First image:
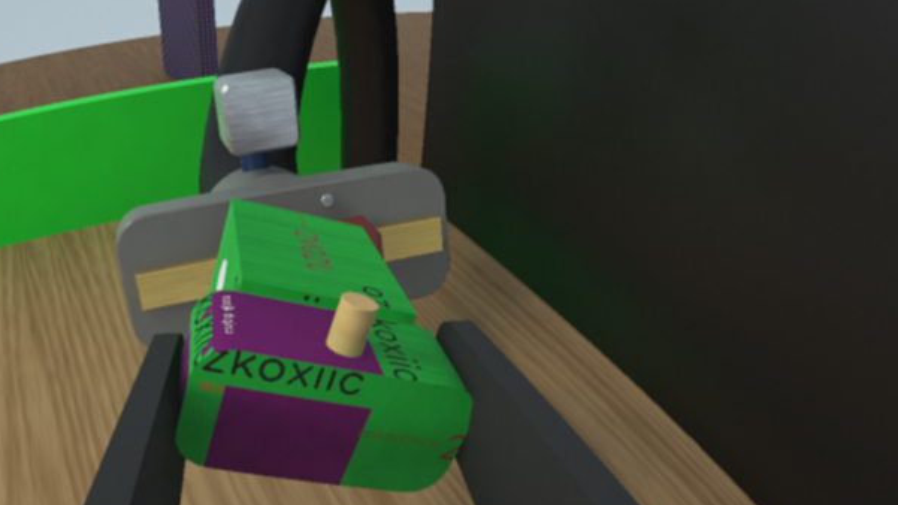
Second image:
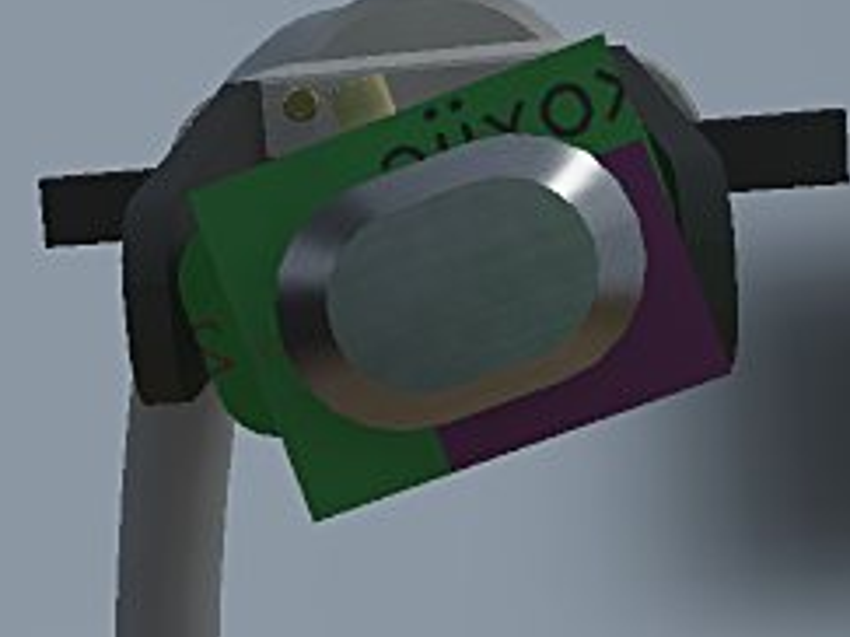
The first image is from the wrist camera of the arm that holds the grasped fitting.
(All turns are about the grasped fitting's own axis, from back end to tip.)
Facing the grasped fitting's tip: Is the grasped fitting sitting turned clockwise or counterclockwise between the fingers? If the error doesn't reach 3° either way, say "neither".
counterclockwise

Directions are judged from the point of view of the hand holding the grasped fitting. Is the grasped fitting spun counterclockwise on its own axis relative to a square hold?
no

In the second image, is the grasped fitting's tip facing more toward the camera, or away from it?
toward

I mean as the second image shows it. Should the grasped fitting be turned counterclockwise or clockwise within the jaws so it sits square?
clockwise
